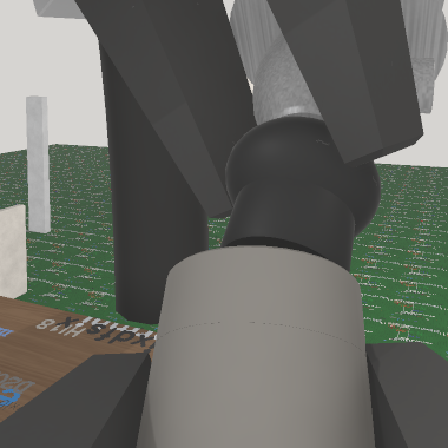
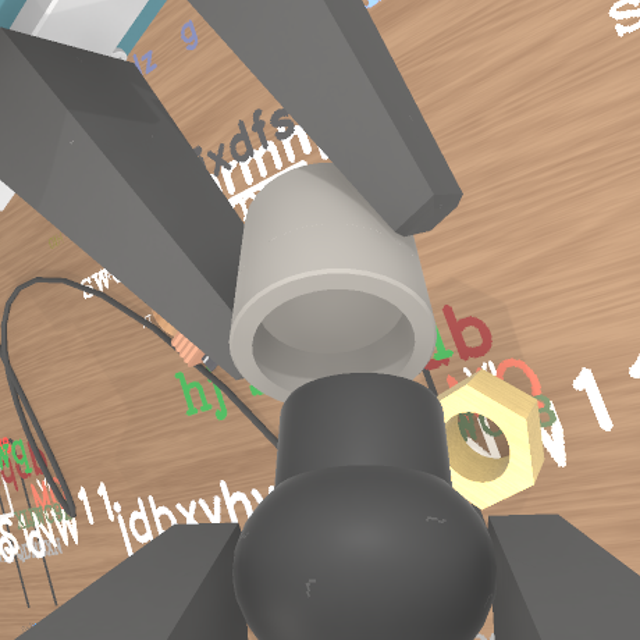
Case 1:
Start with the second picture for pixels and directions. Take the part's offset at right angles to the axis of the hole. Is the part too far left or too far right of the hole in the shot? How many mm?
Right, 2.9 mm
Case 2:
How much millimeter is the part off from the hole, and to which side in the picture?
2.9 mm to the right
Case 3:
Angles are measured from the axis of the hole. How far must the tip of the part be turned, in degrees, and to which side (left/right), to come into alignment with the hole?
4.1 degrees, left
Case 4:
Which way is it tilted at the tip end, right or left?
right
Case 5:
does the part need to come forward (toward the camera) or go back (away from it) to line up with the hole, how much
forward, 6.1 mm
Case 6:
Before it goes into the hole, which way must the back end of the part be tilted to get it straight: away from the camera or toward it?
The back end must be tilted 10.9° toward the camera.
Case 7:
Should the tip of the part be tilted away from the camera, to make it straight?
Yes
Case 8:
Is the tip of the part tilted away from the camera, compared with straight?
No
